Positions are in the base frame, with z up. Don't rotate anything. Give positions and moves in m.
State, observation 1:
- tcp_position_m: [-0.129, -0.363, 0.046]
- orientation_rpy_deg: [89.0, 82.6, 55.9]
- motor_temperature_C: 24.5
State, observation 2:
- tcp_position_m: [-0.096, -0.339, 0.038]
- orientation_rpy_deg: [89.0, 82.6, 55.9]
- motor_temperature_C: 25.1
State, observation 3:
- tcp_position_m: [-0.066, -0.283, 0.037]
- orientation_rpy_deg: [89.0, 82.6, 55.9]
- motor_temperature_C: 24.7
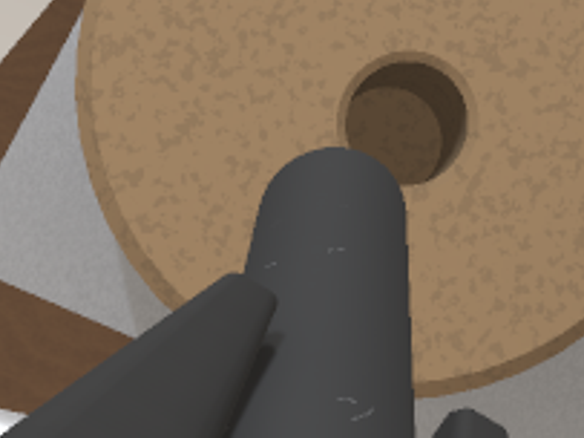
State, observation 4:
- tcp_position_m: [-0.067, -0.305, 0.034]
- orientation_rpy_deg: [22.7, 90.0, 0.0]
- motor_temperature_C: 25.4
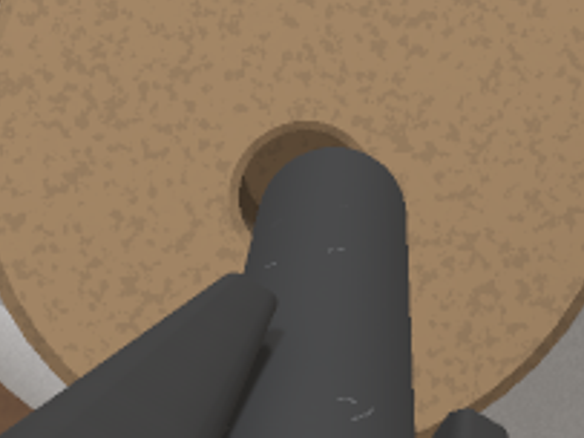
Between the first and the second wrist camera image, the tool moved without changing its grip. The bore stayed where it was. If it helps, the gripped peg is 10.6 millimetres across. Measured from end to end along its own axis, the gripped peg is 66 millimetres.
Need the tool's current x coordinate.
-0.067 m
